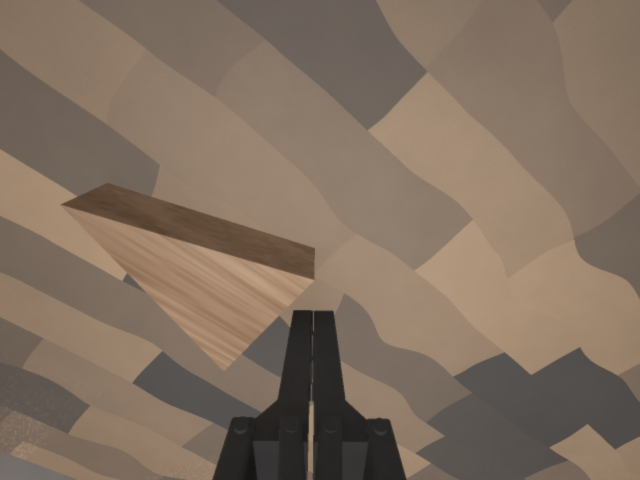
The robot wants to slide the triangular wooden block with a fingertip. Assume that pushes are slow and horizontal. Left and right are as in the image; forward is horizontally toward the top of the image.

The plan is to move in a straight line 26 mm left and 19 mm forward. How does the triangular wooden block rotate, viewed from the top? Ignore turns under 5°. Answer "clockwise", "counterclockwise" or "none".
none

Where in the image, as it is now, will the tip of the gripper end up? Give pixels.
[256, 296]

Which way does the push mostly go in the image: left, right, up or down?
left

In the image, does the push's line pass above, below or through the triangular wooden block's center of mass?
Through it

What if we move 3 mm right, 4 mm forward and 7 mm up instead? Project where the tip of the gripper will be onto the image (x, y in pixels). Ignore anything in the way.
[319, 330]

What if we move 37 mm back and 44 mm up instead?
[312, 472]
